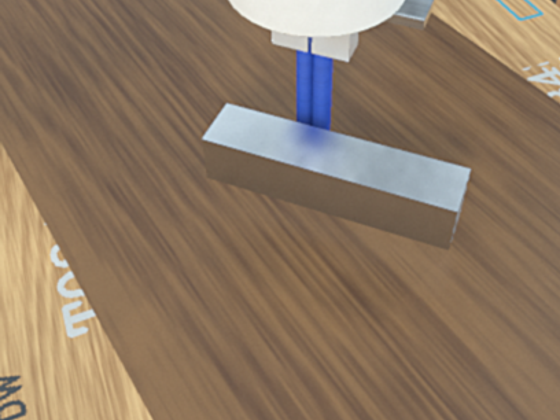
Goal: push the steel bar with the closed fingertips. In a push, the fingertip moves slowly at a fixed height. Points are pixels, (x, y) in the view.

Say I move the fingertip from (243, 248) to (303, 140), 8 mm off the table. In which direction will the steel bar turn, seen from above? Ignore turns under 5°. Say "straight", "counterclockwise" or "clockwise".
clockwise
